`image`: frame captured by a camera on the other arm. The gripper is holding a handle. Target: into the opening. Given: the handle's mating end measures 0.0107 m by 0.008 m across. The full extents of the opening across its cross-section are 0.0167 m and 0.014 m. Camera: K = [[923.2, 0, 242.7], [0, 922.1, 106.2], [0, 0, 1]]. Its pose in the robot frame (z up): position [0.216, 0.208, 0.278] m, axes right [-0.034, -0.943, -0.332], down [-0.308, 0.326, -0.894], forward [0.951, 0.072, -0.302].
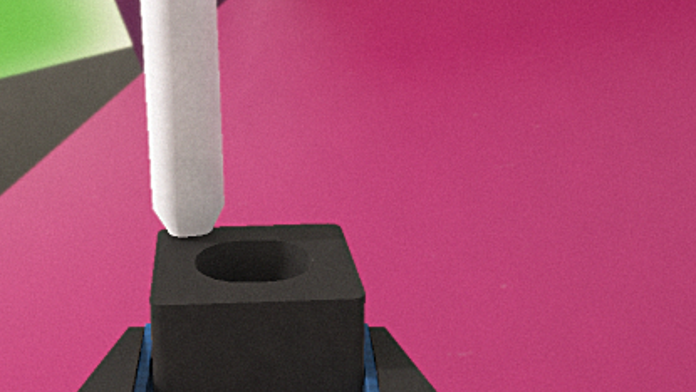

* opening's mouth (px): (253, 260)
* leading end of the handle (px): (190, 230)
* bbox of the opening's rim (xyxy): [194, 240, 312, 282]
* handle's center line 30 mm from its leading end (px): (180, 33)
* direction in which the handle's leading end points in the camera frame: [0.03, 0.98, 0.22]
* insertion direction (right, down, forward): [0.02, 0.96, 0.26]
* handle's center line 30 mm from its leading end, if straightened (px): (183, 35)
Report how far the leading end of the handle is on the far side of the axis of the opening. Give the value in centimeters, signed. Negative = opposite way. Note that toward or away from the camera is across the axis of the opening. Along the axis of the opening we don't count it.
+0.94
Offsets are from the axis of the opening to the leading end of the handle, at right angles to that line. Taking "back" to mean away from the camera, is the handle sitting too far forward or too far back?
too far back
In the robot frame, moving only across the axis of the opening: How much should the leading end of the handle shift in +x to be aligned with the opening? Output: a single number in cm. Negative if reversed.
-0.94
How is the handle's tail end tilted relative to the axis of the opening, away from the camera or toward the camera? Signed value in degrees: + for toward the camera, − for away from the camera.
-2.5
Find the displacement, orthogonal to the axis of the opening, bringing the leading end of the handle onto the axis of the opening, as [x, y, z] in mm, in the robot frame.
[-9.4, -8.8, -2.5]
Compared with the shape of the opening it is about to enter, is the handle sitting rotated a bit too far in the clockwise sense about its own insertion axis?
No
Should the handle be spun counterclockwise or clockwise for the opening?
Clockwise
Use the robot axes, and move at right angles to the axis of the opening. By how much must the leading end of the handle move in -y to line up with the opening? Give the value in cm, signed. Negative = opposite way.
+0.88
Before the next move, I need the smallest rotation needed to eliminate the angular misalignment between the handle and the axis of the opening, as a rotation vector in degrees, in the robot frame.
[1, -2, -1]
